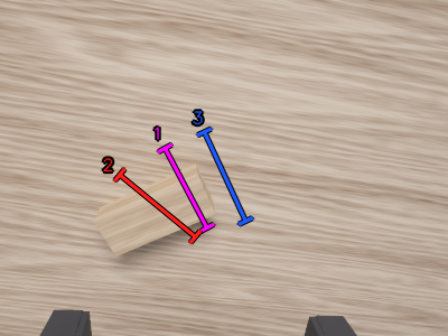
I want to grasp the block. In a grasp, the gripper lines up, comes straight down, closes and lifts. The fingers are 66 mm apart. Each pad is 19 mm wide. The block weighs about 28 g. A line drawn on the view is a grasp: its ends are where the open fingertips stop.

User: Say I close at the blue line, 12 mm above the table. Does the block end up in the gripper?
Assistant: No
